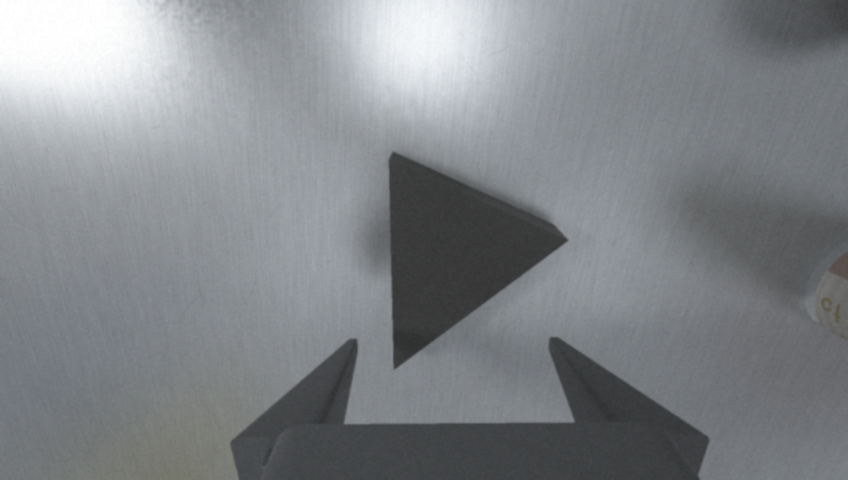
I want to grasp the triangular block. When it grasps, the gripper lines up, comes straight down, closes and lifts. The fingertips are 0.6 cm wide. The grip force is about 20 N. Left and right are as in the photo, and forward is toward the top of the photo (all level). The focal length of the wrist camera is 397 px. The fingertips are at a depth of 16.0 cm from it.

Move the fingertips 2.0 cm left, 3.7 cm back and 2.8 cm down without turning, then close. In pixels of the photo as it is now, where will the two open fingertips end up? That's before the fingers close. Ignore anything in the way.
[331, 370] and [484, 369]

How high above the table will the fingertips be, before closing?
0.4 cm

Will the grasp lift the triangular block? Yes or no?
No

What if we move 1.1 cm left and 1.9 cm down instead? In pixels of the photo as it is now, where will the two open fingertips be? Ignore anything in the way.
[340, 318] and [513, 317]

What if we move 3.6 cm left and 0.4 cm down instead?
[272, 338] and [459, 336]
